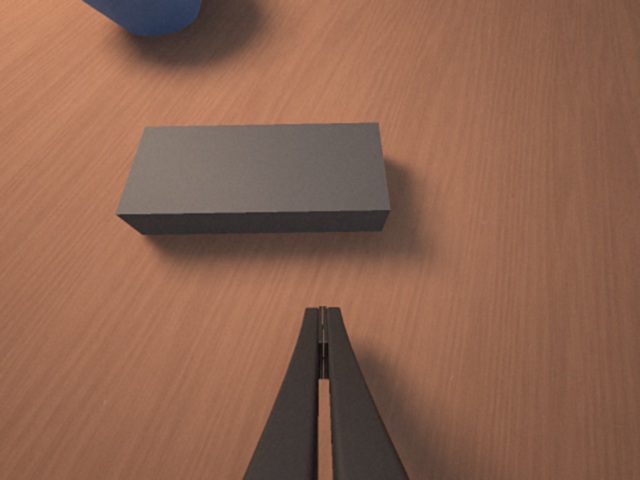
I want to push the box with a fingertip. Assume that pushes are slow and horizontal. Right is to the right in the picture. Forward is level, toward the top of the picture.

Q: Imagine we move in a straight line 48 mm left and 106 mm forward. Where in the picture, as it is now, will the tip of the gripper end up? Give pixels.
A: (245, 149)

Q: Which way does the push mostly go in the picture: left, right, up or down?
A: up

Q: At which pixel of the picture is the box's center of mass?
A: (261, 178)

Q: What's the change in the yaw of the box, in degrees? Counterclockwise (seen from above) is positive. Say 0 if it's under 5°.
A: 0

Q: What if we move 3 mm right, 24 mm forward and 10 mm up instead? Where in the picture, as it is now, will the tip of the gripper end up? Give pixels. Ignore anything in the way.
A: (328, 264)

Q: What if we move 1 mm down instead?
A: (322, 321)
